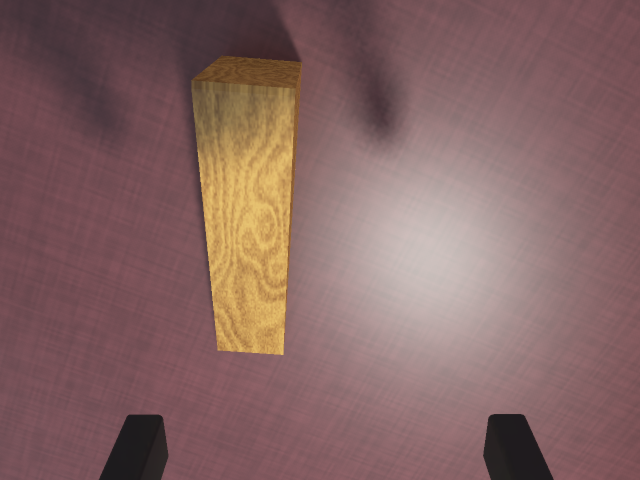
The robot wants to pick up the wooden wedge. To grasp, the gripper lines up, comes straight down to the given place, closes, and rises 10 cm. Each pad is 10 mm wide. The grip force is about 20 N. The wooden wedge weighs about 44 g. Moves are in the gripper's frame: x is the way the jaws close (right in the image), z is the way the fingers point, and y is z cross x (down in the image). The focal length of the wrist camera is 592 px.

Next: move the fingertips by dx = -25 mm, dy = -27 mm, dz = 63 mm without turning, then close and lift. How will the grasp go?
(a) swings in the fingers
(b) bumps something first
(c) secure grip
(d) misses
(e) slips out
c

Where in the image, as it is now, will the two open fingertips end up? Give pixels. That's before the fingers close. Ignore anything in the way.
(125, 220) and (361, 219)
